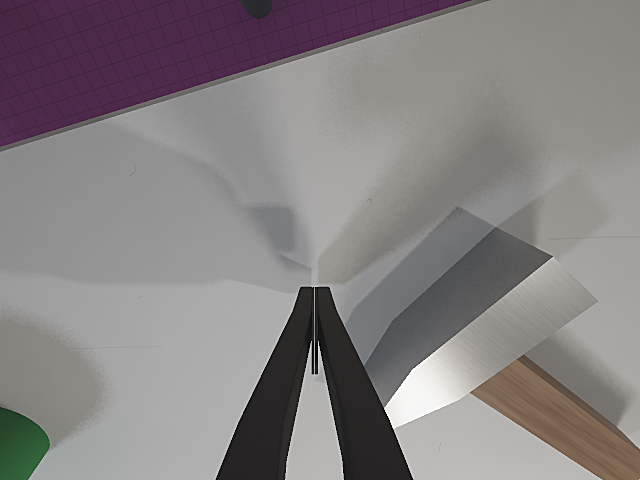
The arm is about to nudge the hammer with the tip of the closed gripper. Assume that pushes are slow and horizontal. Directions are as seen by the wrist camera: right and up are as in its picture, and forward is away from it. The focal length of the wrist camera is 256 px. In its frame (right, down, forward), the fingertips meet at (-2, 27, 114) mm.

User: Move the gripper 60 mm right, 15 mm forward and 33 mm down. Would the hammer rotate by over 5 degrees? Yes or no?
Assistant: Yes

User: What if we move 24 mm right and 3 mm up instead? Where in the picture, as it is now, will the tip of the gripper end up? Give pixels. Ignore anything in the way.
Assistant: (367, 292)

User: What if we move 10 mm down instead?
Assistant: (314, 322)
